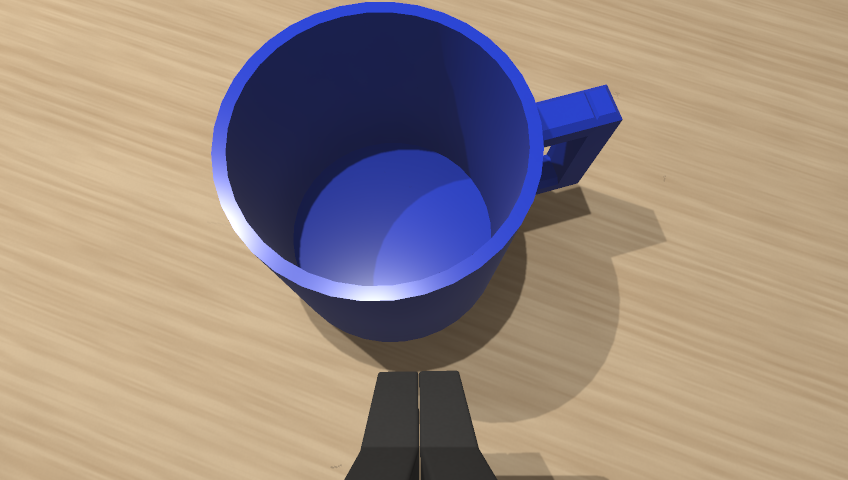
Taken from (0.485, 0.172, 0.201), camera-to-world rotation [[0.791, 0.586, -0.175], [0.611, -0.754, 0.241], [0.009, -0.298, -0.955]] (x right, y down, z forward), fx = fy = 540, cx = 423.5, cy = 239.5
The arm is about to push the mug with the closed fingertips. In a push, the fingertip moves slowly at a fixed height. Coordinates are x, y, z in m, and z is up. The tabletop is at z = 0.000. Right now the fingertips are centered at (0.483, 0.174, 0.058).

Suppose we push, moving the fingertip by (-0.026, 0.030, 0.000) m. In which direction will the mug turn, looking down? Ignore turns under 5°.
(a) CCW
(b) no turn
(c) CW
b

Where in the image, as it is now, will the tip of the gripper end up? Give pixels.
(411, 249)

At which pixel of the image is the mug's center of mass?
(405, 200)

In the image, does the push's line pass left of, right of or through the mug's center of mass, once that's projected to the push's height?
Through it
